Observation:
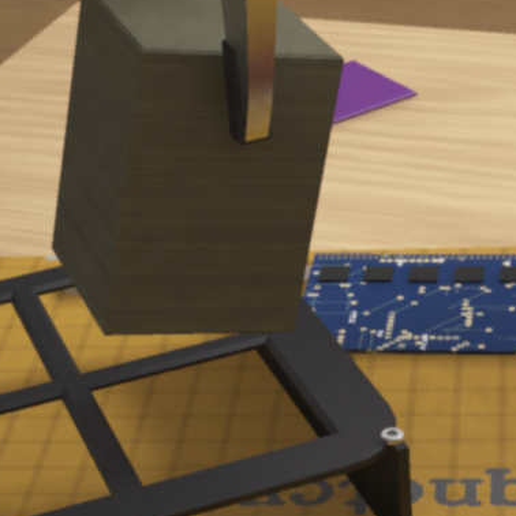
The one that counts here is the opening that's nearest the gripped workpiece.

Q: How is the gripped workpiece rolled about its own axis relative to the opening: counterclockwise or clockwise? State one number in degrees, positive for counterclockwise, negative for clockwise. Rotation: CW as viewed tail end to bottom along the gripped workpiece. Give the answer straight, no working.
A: 0
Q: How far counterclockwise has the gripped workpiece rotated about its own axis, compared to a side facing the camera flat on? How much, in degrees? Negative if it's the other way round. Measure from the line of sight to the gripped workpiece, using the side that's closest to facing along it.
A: 21
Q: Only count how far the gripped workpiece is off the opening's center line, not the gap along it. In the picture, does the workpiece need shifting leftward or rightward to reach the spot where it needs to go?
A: It needs shifting rightward.
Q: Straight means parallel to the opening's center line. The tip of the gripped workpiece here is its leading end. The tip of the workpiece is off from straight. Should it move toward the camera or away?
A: away
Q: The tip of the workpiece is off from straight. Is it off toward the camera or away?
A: toward
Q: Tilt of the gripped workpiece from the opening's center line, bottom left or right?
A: left
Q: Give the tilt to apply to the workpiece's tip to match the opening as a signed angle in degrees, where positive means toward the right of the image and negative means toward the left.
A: +14°
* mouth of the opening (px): (206,407)
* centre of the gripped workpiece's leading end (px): (169,291)
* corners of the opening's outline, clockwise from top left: (88,384), (264,339), (331,430), (142,481)
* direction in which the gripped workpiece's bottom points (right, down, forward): [-0.14, 0.88, 0.45]
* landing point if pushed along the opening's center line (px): (184,409)
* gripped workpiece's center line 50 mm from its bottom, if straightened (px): (146,103)
